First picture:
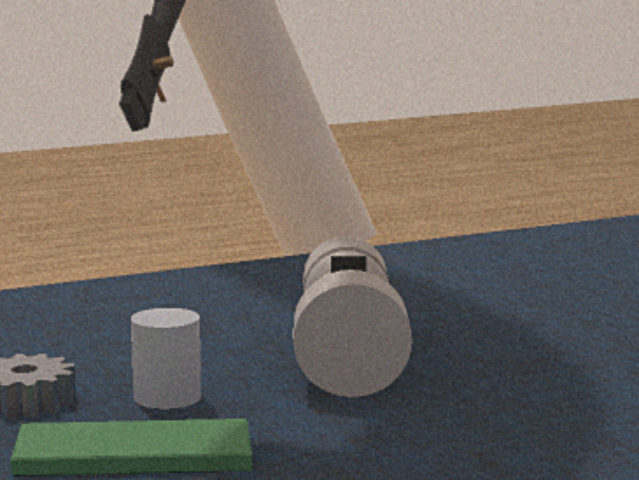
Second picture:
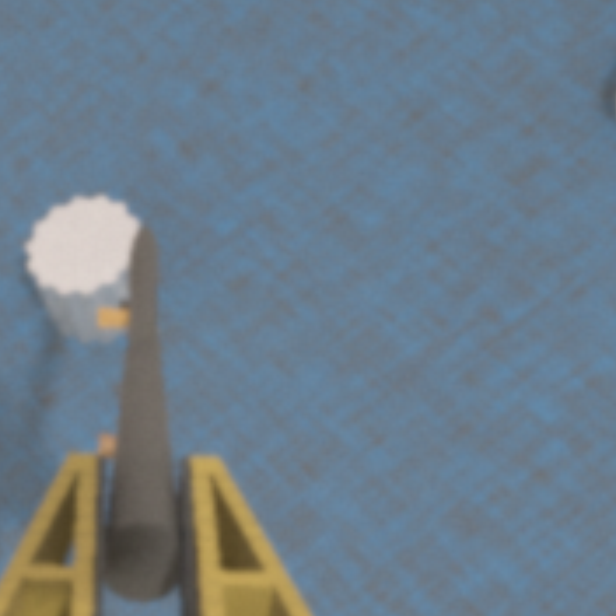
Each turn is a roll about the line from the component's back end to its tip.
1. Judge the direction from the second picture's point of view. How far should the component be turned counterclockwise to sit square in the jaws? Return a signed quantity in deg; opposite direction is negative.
0.0
